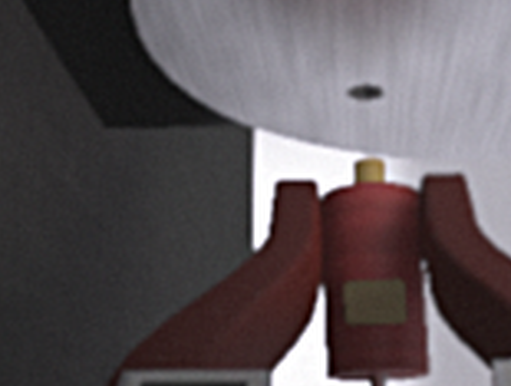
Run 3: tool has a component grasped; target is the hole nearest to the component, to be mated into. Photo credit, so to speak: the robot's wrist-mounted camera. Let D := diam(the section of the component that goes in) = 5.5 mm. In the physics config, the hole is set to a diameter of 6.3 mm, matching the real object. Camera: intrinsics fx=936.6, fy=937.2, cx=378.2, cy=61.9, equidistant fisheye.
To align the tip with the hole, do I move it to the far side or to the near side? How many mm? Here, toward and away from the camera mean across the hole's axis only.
Near side, 2.0 mm
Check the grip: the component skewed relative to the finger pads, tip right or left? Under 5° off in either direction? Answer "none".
none
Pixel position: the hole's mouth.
[365, 92]
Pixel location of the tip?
[368, 162]
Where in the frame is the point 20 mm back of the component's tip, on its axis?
[373, 282]
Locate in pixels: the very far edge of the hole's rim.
[365, 100]
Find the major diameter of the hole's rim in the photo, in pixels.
37 px
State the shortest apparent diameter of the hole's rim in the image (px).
15 px
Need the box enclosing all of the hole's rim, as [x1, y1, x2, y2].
[347, 84, 384, 100]
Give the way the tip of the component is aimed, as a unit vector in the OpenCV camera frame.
[-0.04, -0.90, 0.44]
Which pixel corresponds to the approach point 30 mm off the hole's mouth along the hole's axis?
[372, 268]
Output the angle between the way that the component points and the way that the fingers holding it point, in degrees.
44°
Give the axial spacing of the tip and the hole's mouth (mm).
11.7 mm
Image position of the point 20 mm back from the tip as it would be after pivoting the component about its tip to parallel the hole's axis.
[373, 282]
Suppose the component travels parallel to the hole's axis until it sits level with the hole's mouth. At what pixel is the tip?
[366, 97]
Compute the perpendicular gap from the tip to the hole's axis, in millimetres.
2.0 mm
